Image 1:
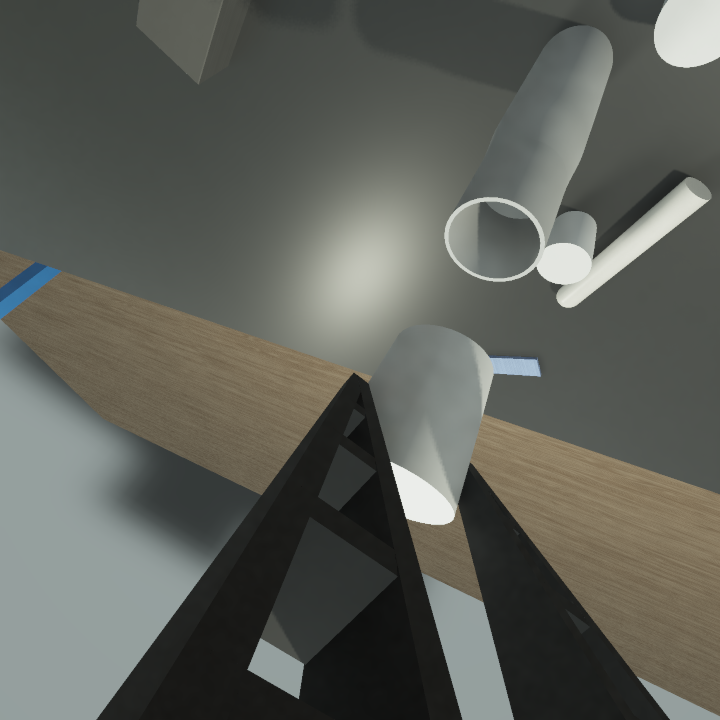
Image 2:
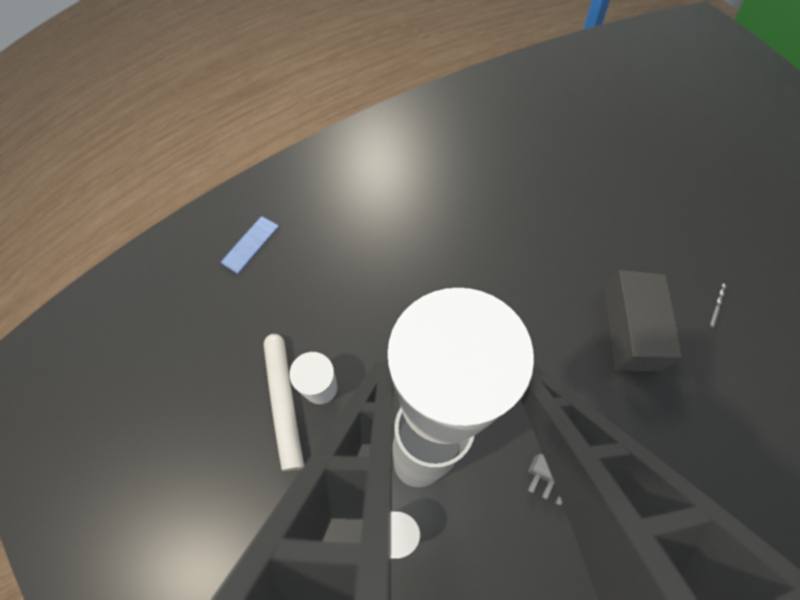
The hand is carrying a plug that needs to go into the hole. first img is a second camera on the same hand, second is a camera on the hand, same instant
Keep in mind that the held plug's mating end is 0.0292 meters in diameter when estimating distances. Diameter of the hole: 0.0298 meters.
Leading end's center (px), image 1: (442, 360)
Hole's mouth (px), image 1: (492, 242)
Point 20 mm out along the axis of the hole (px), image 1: (474, 281)
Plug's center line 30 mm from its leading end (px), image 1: (398, 458)
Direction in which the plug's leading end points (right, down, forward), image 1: [0.43, -0.74, 0.52]
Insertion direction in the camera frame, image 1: [0.44, -0.72, 0.53]
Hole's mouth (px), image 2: (435, 427)
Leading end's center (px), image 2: (446, 398)
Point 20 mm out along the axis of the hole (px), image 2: (439, 417)
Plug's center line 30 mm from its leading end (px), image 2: (458, 364)
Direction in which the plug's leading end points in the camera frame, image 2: [0.01, 0.46, 0.89]
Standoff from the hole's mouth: 53 mm
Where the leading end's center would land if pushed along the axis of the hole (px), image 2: (433, 429)
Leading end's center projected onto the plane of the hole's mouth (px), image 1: (495, 242)
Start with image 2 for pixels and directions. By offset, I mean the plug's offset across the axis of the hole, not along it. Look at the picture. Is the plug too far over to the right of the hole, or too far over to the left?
left
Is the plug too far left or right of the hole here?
left
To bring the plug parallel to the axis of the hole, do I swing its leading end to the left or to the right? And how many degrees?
Left, 1 degree
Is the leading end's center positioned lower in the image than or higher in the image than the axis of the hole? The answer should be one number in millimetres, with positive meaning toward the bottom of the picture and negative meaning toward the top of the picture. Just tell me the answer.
1
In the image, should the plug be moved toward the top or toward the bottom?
Top
